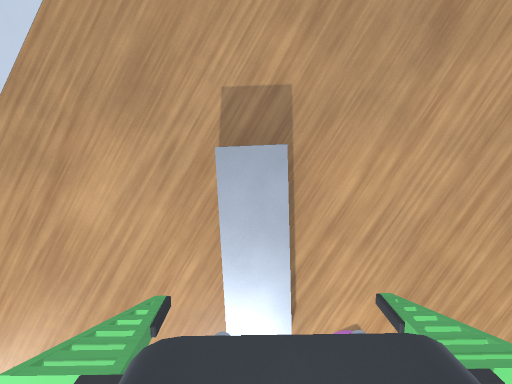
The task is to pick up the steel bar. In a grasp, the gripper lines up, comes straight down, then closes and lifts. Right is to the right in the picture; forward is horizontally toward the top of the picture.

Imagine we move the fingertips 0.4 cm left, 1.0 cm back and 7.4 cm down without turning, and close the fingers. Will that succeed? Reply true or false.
true

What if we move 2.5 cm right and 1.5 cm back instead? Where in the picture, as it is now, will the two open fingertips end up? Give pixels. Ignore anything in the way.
(230, 332) and (428, 329)

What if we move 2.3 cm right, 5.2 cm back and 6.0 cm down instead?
(234, 325) and (365, 323)

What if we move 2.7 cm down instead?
(185, 272) and (353, 271)

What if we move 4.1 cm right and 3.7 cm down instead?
(263, 264) and (420, 262)
